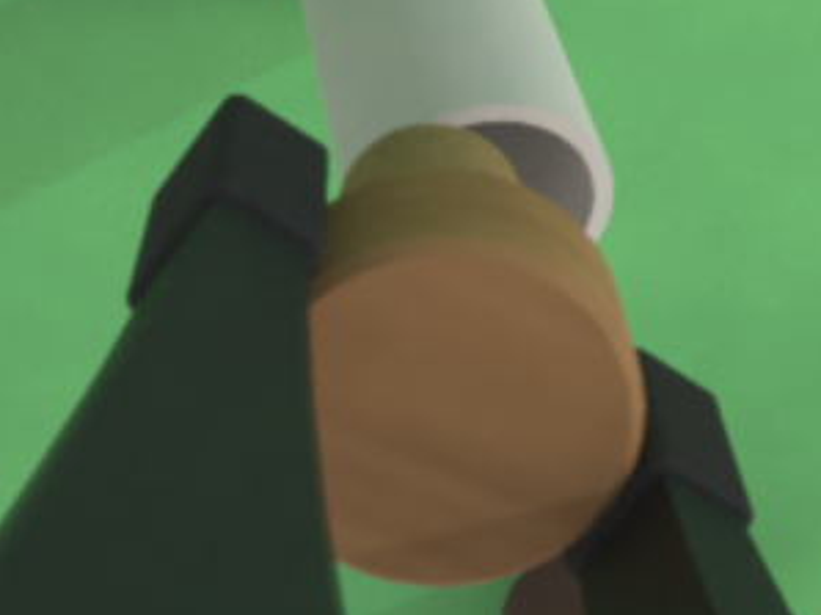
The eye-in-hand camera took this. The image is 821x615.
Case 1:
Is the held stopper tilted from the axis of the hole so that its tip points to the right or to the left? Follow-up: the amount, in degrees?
4.5° right
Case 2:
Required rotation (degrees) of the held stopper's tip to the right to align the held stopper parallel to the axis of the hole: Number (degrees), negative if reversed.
-4.5
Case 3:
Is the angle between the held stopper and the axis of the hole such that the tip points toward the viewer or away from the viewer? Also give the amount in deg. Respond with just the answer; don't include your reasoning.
17.3° away
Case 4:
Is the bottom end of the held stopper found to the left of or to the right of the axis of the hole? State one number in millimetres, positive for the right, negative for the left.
-4.5
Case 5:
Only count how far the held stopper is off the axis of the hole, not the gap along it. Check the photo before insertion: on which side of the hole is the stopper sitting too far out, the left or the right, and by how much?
The left, 4.5 mm
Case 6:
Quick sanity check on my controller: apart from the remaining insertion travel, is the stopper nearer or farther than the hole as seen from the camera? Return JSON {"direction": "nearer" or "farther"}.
{"direction": "nearer"}
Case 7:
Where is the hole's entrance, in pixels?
(483, 211)
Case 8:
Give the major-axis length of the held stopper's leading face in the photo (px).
184
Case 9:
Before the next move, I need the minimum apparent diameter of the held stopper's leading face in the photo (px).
167
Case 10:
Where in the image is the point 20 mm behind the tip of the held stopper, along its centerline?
(437, 318)
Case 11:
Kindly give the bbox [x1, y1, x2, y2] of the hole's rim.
[371, 120, 594, 296]
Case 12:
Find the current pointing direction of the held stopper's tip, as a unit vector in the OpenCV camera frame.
[-0.03, -0.32, 0.95]
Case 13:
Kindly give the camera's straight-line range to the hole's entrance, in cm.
17.1 cm
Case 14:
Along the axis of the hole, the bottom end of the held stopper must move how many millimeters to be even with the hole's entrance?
3.5 mm
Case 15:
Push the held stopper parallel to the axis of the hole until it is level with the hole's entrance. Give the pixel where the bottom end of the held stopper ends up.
(423, 183)
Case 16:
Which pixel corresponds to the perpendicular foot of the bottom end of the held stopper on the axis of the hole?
(491, 237)
